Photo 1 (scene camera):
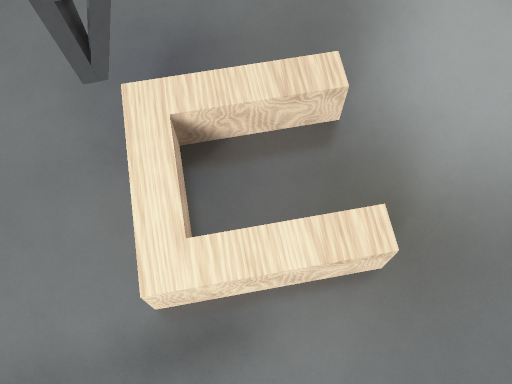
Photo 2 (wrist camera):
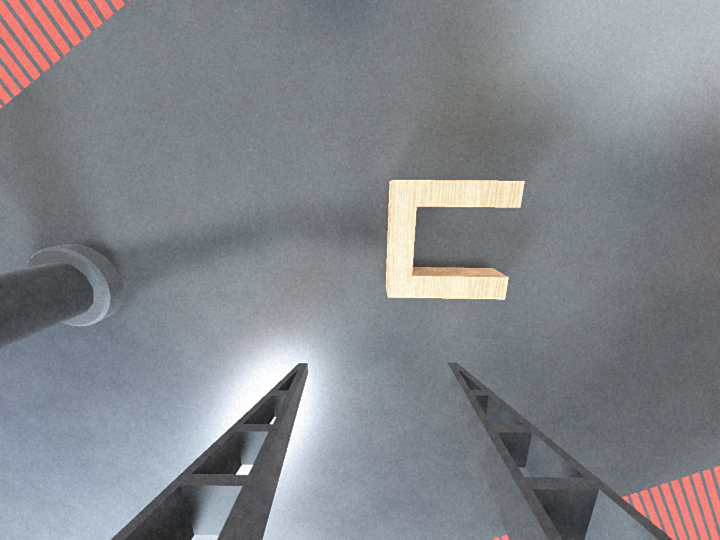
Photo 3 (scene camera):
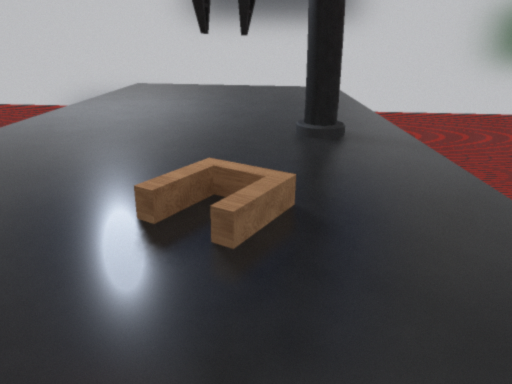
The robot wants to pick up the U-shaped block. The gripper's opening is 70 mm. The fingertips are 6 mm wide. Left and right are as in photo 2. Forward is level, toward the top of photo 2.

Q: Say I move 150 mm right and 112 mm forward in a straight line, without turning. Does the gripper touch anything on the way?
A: No
